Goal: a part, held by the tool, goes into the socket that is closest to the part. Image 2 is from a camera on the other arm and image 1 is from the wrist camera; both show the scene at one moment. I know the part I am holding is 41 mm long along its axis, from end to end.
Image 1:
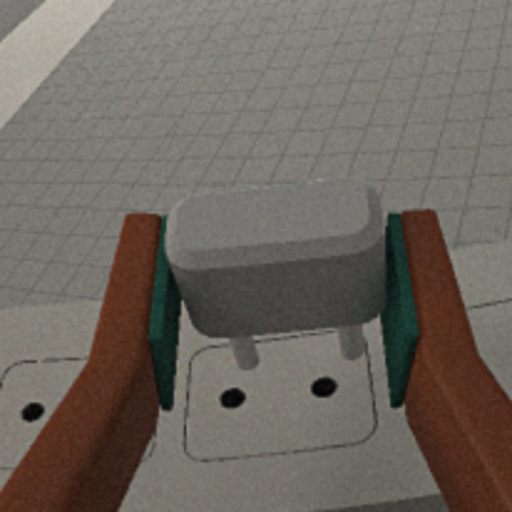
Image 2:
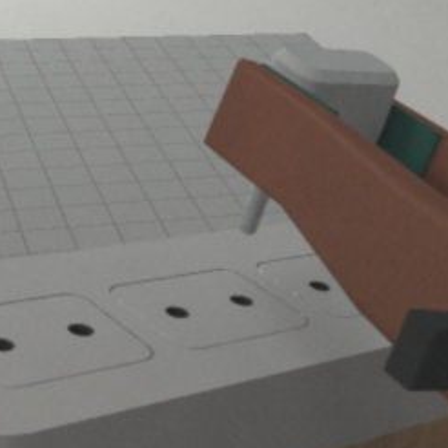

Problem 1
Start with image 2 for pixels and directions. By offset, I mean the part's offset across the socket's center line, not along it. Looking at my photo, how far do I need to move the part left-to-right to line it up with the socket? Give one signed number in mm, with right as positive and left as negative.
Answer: -11 mm

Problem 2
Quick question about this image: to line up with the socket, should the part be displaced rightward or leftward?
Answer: It should be displaced leftward.

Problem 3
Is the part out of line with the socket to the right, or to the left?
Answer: right

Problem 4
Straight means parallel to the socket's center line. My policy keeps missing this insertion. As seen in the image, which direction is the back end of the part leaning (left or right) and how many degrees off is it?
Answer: Right, 8.0 degrees

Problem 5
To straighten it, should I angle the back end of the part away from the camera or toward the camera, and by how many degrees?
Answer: Away from the camera, 4.5 degrees

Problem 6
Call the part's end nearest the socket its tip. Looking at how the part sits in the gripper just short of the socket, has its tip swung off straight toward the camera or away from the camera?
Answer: Its tip has swung 4.5° away from the camera.
